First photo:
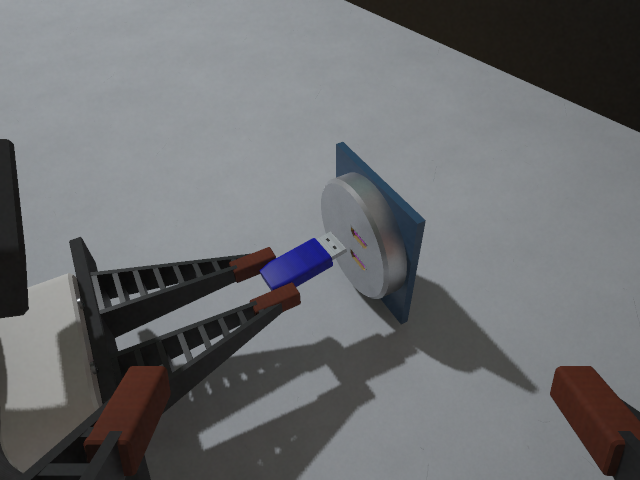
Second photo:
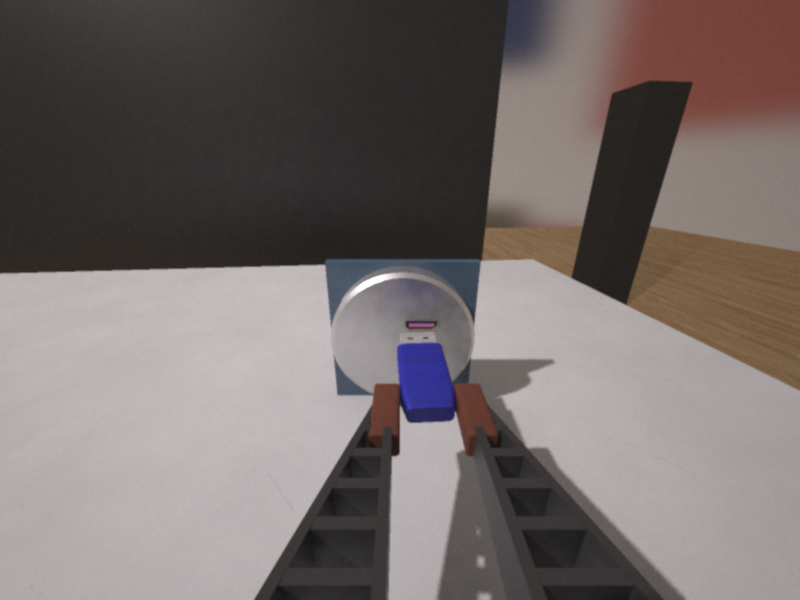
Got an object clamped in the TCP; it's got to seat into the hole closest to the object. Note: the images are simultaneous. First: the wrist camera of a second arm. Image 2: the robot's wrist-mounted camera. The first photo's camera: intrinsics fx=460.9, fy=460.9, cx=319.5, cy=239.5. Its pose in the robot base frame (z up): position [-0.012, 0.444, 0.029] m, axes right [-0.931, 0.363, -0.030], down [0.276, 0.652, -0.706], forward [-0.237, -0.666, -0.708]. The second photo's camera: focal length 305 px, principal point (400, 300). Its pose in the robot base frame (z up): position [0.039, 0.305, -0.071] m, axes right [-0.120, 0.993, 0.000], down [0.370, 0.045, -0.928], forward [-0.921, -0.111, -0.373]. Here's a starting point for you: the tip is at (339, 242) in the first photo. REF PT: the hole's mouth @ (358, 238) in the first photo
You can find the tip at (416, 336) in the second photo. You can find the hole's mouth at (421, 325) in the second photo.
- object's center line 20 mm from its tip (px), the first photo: (304, 262)
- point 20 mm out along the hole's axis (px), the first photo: (322, 253)
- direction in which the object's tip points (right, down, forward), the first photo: [0.84, -0.47, 0.26]
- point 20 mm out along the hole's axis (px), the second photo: (425, 349)
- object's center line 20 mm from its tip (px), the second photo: (422, 369)
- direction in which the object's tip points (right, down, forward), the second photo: [-0.06, -0.48, 0.87]
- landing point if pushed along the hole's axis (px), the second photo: (415, 326)
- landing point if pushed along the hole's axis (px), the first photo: (355, 235)

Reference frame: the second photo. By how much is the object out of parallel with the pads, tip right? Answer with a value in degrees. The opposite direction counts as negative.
-3

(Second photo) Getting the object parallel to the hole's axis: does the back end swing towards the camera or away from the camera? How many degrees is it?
7° towards

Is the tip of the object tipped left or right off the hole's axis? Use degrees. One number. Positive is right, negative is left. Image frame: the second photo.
-2

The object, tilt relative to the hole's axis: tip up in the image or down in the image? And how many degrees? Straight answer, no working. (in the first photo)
7° up

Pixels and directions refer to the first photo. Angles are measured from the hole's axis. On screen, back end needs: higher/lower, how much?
Higher, 7°
